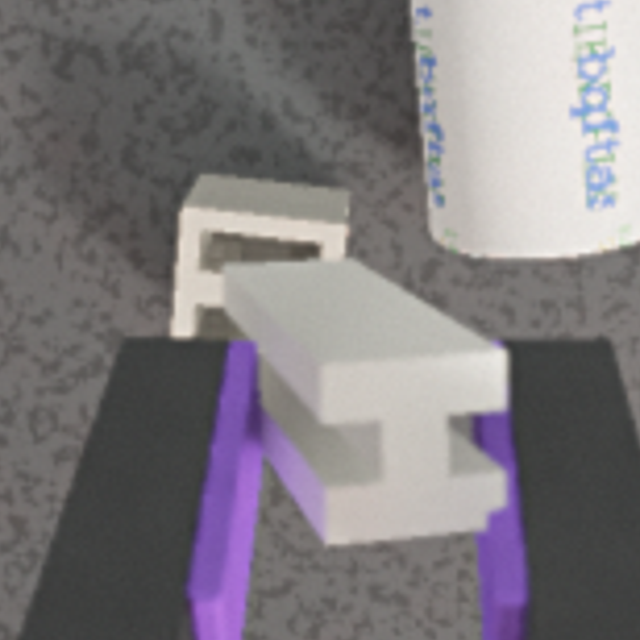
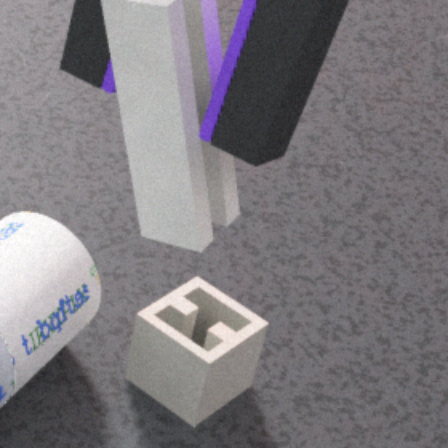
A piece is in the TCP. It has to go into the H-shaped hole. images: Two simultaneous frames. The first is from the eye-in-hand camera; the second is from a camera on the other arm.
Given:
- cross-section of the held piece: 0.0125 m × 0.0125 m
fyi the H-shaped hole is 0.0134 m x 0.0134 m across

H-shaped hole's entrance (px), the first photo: (256, 294)
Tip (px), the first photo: (288, 326)
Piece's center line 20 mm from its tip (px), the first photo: (334, 371)
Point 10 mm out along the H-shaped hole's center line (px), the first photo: (247, 323)
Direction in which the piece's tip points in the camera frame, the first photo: [-0.26, -0.02, 0.97]
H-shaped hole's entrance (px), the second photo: (203, 318)
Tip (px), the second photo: (190, 225)
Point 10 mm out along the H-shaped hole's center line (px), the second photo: (213, 276)
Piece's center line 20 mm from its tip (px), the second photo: (176, 124)
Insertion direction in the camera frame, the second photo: [-0.11, 0.70, 0.70]
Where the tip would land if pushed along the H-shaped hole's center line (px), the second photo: (171, 314)
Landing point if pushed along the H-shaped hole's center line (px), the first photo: (302, 266)
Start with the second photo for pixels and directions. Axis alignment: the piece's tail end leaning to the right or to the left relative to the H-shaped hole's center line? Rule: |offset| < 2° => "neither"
Left
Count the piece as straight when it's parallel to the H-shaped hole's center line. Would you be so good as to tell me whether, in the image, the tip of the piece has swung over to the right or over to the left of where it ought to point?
It has swung 17° over to the right.
